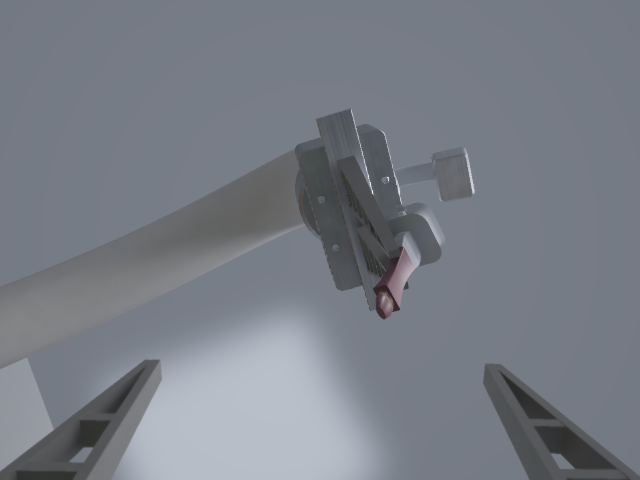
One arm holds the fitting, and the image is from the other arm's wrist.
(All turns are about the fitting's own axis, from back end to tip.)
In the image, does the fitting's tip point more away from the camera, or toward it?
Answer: toward
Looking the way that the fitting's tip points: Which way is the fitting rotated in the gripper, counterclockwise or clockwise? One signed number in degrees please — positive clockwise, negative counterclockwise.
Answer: 11
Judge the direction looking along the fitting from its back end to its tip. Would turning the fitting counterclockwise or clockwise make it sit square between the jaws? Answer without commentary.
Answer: counterclockwise
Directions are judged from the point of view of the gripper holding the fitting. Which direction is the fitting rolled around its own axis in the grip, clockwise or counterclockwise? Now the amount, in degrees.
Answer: clockwise, 11°
